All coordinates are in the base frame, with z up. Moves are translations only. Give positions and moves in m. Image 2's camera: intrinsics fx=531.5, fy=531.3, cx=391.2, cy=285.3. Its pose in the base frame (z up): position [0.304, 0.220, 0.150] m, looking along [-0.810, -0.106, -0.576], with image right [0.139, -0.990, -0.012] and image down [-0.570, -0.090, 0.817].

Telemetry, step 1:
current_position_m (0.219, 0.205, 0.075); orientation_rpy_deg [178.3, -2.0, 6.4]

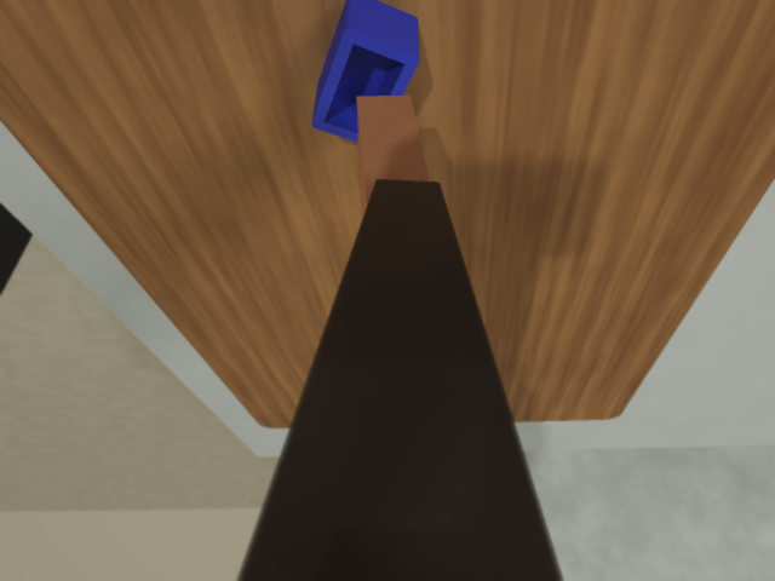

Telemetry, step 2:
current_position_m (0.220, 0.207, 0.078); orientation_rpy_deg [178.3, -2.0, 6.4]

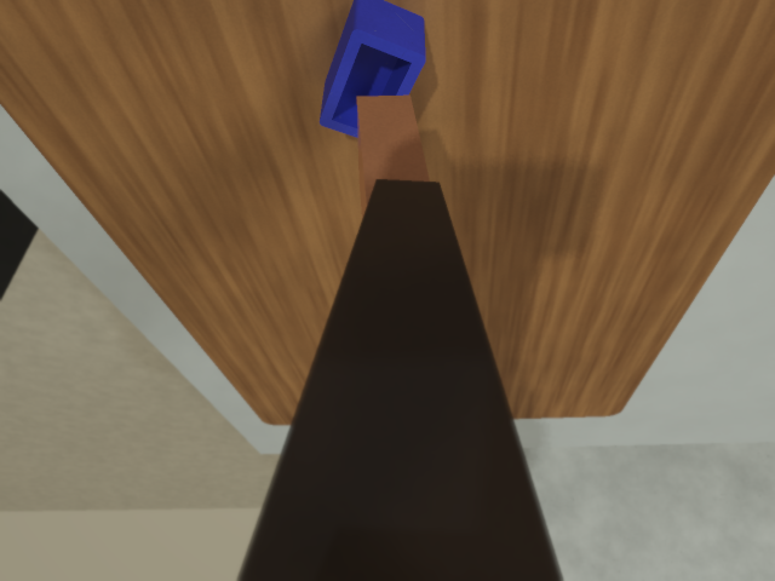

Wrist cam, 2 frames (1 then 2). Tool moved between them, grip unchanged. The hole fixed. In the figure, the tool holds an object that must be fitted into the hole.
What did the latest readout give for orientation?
[178.3, -2.0, 6.4]
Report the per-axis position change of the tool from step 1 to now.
(0.001, 0.002, 0.003)
